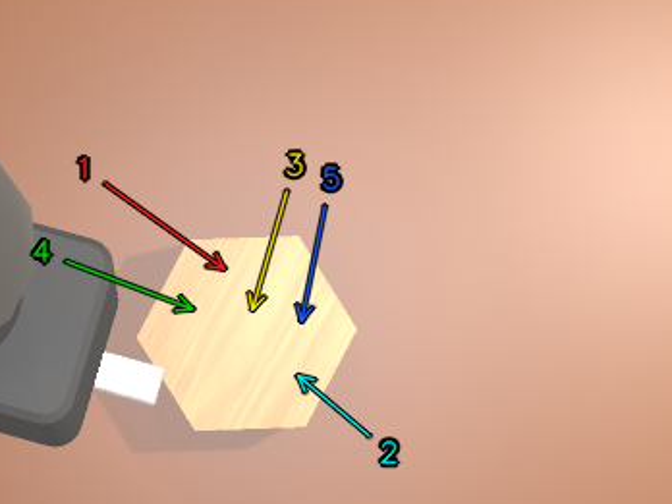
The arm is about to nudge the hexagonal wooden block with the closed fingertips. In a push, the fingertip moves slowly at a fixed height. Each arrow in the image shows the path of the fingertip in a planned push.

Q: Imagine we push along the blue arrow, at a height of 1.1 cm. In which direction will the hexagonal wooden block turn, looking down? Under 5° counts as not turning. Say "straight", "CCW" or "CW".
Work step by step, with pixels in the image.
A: The push goes from [324, 205] to [301, 321].
In the image, it goes mostly down.
The center of mass is at [248, 331].
The push's line passes right of the center of mass.
Pushing down, right of the center of mass, turns it clockwise.
Answer: CW
